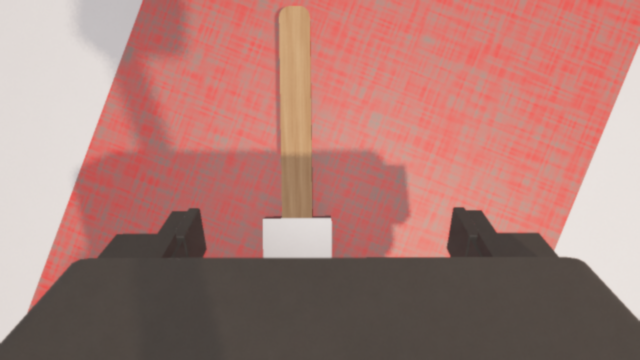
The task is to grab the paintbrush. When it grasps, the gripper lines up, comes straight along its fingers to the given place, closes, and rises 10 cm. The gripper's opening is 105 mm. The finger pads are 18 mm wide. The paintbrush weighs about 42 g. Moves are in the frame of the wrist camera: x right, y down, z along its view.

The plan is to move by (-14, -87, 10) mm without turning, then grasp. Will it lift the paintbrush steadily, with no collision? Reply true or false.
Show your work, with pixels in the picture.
Open fingertips: (178, 34) and (410, 32)
Their height above the table: 66 mm
Way in: clear.
Between the pads: nothing. They close 56 mm short of it.
Answer: false

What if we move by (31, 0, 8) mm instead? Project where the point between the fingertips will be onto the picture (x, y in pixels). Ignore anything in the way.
(395, 226)

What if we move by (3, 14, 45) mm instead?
(329, 245)
